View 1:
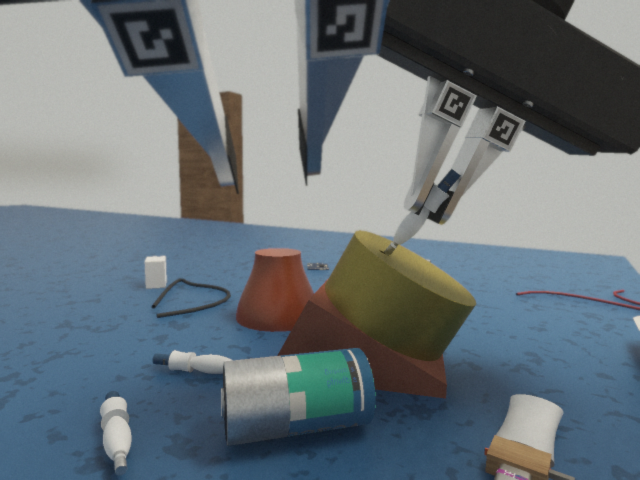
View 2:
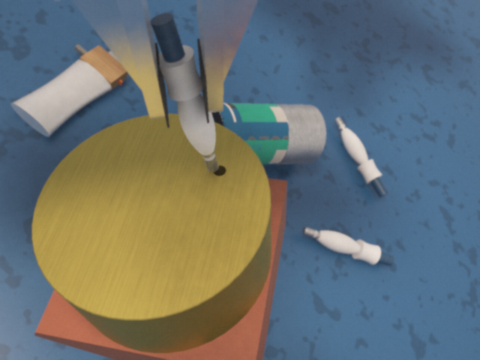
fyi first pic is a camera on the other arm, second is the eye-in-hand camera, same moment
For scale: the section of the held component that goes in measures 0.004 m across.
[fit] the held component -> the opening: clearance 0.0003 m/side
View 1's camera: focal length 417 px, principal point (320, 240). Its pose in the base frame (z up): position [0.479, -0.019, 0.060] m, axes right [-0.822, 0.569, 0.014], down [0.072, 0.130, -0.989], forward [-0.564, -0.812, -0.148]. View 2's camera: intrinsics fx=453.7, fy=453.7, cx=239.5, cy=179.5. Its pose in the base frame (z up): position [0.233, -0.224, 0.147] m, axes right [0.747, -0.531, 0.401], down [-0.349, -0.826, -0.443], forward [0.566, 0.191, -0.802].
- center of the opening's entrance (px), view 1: (382, 252)
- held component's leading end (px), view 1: (386, 253)
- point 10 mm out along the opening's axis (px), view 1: (391, 237)
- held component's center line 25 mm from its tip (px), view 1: (415, 219)
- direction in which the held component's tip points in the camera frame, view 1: [-0.57, 0.75, 0.35]
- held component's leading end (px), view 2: (213, 168)
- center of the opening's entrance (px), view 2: (219, 170)
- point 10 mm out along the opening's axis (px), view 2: (216, 153)
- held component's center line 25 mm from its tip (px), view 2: (194, 113)
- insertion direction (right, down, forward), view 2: [0.06, 0.57, 0.82]
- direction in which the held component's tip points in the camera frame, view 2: [0.19, 0.66, 0.72]
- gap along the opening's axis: 0.5 mm
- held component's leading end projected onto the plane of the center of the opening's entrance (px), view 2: (213, 169)
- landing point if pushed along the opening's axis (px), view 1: (386, 254)
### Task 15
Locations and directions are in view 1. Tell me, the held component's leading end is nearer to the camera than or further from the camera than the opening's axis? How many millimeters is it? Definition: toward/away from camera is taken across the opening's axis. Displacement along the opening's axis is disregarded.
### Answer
nearer, 0.3 mm
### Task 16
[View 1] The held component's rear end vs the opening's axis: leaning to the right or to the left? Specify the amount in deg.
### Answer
right, 9.0°
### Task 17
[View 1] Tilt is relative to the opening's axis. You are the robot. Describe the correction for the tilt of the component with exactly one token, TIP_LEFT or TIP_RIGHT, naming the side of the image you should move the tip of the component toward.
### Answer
TIP_RIGHT
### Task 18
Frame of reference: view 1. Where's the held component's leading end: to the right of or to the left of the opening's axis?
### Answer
right
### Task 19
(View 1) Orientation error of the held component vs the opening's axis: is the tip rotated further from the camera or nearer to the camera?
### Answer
further
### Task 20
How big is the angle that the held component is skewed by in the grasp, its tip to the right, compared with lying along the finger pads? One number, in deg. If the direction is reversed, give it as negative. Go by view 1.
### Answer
-10.0
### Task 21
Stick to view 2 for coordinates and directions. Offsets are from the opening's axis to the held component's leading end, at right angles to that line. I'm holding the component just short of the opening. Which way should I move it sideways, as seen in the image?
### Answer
Right.
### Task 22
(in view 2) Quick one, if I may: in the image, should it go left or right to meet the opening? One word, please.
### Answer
right
